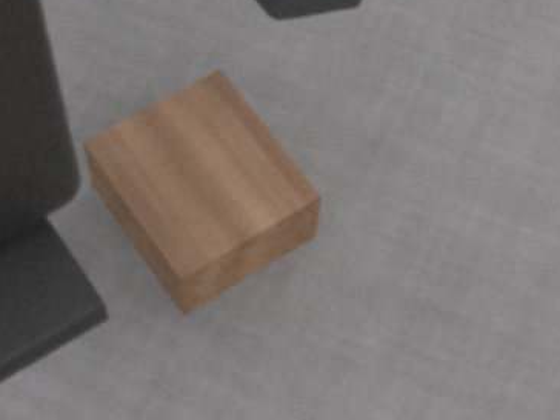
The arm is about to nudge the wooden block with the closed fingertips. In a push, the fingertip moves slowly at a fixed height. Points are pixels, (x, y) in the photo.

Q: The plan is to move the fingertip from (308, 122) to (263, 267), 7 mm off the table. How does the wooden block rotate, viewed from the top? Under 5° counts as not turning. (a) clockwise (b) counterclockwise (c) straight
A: a
